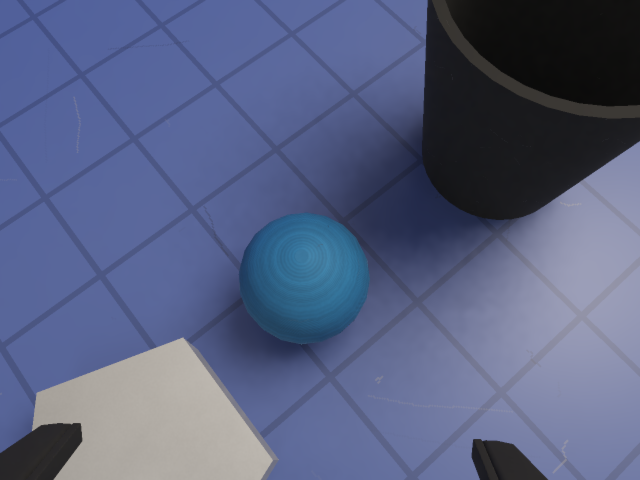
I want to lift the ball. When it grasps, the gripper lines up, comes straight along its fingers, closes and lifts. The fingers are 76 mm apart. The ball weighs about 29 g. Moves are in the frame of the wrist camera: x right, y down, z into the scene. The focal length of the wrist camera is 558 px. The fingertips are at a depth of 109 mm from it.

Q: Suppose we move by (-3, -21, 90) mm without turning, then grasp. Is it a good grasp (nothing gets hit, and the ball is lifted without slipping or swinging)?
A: Yes.

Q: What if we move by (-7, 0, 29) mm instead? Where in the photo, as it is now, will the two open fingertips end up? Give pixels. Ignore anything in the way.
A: (104, 391) and (411, 403)

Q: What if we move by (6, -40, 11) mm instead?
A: (133, 228) and (488, 239)

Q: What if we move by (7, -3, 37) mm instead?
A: (171, 372) and (461, 382)
